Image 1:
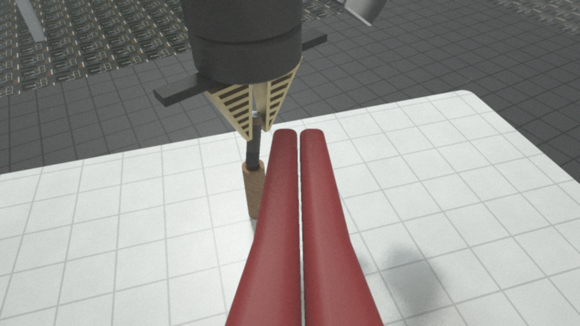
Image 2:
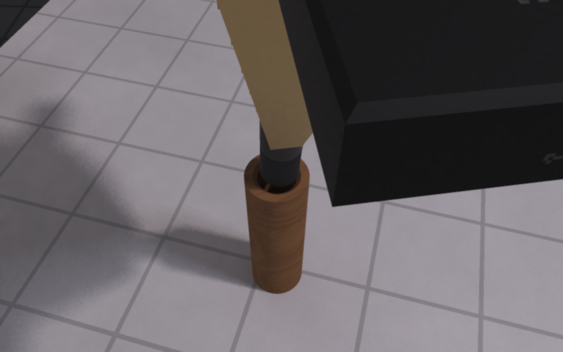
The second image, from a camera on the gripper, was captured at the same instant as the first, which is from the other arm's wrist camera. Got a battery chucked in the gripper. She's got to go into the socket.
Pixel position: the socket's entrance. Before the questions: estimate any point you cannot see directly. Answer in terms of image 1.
(253, 165)
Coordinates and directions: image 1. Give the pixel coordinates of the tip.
(252, 163)
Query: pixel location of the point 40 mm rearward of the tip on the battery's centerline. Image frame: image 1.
(255, 118)
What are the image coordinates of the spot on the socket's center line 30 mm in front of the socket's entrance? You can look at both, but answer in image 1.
(249, 135)
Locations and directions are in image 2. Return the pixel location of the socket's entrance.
(276, 175)
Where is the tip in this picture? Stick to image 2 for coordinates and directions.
(279, 170)
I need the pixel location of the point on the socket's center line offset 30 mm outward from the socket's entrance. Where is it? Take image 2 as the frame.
(276, 90)
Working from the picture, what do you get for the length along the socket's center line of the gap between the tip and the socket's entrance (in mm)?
2.0 mm
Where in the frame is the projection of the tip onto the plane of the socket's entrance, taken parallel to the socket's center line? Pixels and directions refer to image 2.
(279, 174)
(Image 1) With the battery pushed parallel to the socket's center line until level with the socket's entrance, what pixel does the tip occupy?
(252, 165)
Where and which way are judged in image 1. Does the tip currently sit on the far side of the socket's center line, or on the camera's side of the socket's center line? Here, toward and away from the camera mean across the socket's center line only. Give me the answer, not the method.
Far side
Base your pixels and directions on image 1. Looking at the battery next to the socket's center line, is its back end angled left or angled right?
Right
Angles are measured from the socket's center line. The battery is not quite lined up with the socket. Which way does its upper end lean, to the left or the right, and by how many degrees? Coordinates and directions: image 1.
To the right, 8.4°
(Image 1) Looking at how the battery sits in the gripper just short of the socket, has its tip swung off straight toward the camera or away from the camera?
Its tip has swung 5.3° toward the camera.
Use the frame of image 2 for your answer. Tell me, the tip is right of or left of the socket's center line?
Right
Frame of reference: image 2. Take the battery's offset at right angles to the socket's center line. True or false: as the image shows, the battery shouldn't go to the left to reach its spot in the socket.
False
